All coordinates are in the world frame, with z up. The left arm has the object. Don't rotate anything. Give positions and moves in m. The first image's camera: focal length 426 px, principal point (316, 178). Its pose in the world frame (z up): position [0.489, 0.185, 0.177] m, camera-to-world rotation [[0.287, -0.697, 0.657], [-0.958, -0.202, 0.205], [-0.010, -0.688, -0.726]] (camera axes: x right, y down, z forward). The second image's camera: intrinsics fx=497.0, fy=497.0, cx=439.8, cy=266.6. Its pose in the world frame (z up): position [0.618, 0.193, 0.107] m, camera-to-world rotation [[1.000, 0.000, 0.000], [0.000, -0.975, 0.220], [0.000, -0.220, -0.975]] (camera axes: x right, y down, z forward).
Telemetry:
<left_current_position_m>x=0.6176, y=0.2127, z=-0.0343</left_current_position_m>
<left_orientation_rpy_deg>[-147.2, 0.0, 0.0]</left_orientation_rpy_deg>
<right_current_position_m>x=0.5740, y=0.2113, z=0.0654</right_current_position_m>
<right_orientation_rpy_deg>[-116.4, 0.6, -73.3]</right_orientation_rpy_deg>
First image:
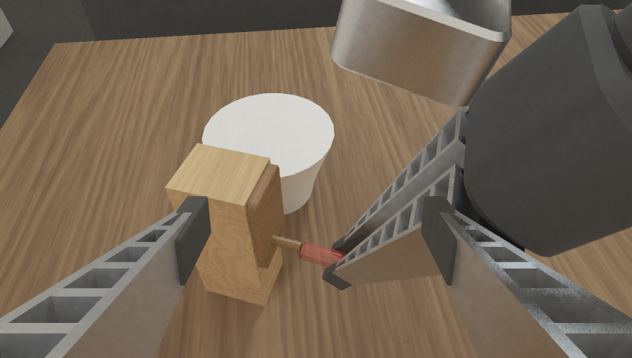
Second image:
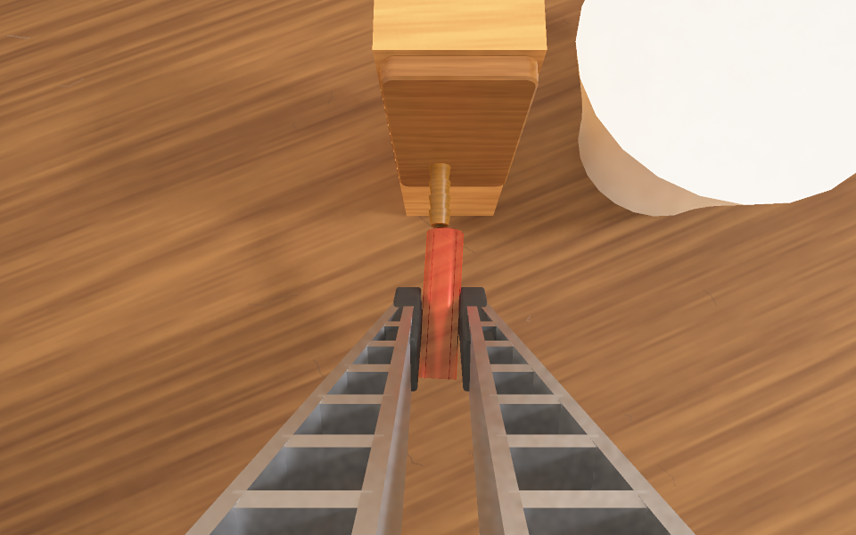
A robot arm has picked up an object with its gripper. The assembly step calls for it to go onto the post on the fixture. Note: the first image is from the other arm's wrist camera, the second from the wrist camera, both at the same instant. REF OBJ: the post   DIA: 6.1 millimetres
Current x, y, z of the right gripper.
x=0.5740, y=0.2113, z=0.0654
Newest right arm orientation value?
[-116.4, 0.6, -73.3]
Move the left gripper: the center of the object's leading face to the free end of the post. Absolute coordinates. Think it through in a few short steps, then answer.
Now at x=0.6176, y=0.2127, z=-0.0343
Move by x=-0.0016, y=0.0004, z=0.0051
x: 0.6176 - 0.0016 = 0.6160
y: 0.2127 + 0.0004 = 0.2131
z: -0.0343 + 0.0051 = -0.0292
=> x=0.6160, y=0.2131, z=-0.0292
